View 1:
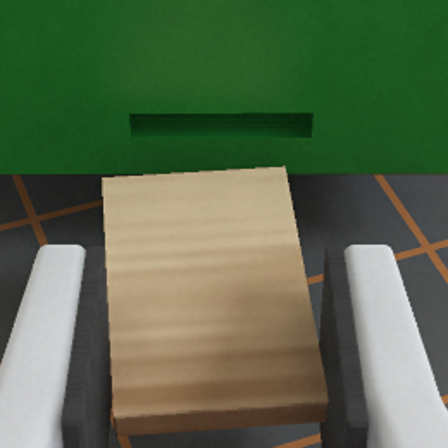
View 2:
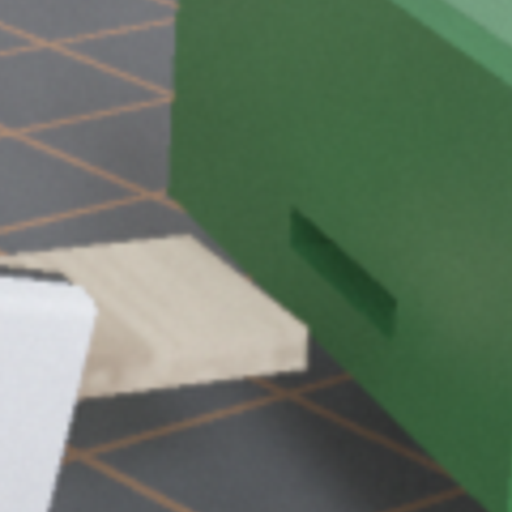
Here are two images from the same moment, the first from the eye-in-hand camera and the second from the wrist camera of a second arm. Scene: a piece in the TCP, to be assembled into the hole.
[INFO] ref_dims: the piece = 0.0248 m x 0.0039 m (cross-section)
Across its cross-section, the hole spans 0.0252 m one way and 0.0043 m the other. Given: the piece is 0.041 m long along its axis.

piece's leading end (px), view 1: [193, 182]
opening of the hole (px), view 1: [221, 125]
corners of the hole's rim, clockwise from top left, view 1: [129, 113], [313, 113], [311, 137], [130, 138]
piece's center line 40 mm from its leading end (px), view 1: [220, 411]
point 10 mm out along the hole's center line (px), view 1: [221, 174]
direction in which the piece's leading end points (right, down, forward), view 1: [-0.08, -0.76, 0.65]
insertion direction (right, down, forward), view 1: [0.01, -0.76, 0.65]
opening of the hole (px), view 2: [340, 271]
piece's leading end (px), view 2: [246, 299]
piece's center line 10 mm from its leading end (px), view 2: [148, 311]
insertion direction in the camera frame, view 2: [0.94, -0.11, 0.33]
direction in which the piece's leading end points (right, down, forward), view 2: [0.90, -0.14, 0.40]
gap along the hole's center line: 7.6 mm
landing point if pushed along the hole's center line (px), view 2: [322, 293]
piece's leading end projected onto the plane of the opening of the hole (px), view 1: [194, 145]
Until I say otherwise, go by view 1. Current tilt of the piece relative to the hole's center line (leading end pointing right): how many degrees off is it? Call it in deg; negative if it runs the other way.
-5
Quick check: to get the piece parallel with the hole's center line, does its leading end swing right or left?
right
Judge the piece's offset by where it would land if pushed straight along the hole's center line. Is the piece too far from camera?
Yes
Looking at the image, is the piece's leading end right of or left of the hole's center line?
left
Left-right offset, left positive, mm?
3.7 mm
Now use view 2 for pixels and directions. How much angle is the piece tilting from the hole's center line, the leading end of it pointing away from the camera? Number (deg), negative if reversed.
5
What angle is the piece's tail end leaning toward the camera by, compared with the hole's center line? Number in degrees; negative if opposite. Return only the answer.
5
